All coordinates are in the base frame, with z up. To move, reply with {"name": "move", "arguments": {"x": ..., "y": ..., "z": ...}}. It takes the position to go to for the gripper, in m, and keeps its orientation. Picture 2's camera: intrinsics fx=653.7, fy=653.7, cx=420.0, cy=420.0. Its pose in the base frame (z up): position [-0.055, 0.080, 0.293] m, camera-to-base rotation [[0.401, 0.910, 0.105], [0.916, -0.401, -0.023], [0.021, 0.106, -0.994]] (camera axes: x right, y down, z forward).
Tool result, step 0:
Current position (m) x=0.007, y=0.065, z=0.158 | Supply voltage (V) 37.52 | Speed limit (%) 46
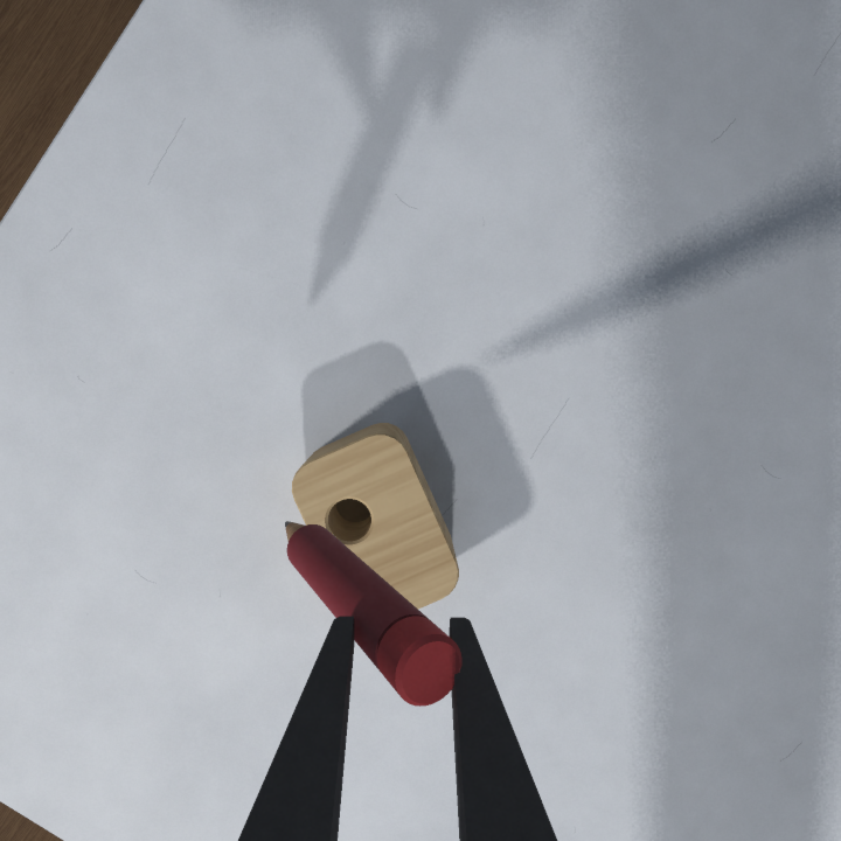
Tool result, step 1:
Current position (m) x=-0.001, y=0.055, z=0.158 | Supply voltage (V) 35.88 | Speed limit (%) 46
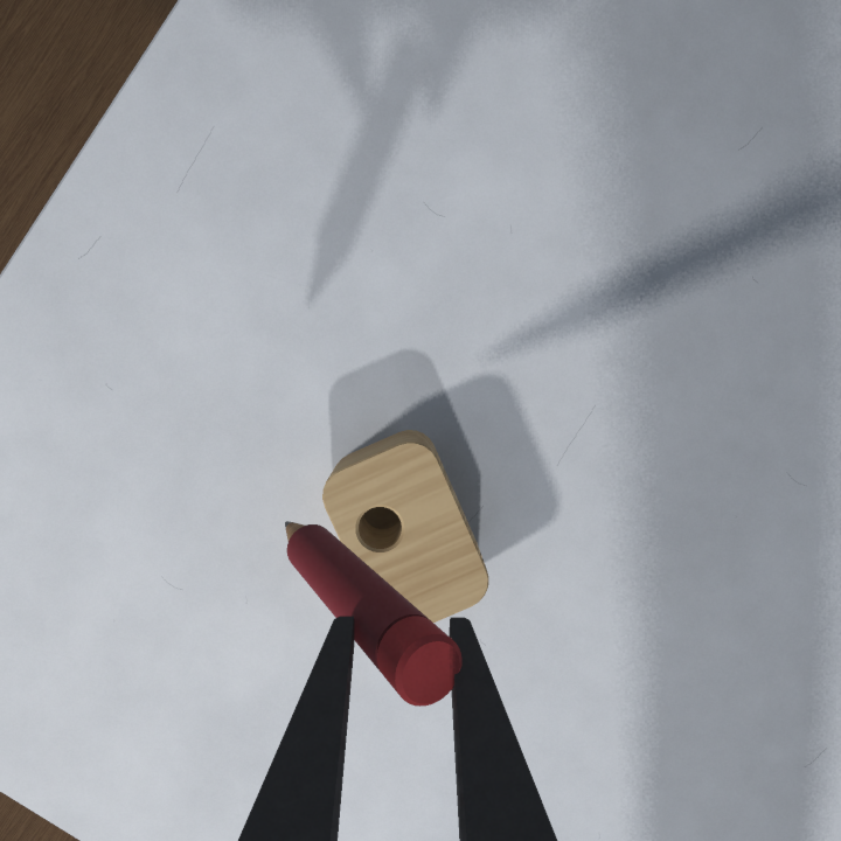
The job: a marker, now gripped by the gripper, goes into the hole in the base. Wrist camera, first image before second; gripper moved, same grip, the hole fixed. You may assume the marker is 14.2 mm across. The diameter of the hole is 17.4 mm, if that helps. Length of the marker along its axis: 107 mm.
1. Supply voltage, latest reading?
35.88 V

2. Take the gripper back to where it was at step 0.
{"name": "move", "arguments": {"x": 0.007, "y": 0.065, "z": 0.158}}
